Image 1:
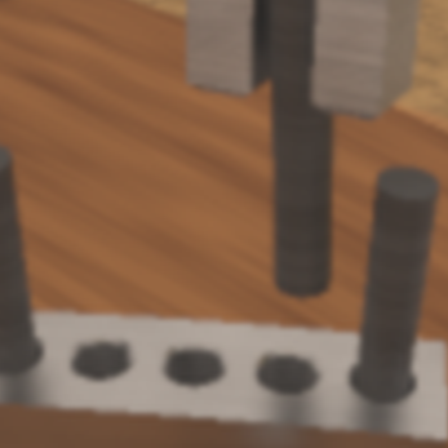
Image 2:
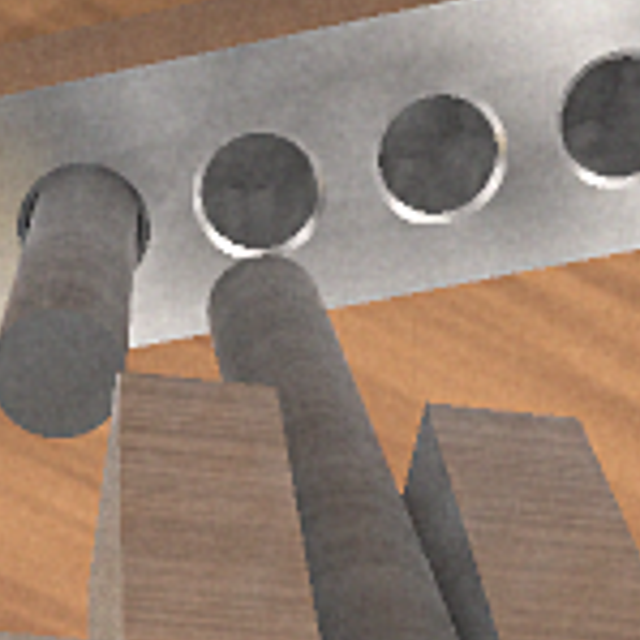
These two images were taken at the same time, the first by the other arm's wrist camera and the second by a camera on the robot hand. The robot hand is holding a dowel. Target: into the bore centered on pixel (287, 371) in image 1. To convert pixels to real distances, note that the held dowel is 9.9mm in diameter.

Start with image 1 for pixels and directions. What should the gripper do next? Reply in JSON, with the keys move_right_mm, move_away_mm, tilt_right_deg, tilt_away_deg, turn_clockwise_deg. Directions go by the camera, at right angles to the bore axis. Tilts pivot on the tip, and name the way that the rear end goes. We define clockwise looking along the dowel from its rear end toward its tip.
{"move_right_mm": -1.6, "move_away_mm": -6.3, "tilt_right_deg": 3, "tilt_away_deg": -4, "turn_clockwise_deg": 0}
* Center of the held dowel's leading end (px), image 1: [302, 282]
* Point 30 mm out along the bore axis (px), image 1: [296, 233]
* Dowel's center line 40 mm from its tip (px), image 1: [302, 70]
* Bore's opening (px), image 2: [259, 193]
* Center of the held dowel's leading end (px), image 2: [264, 309]
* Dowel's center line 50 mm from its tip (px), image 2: [351, 591]
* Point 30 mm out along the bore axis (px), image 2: [277, 284]
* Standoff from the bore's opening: 15.3 mm
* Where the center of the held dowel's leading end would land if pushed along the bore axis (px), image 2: [256, 262]
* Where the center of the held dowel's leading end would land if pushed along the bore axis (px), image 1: [298, 349]
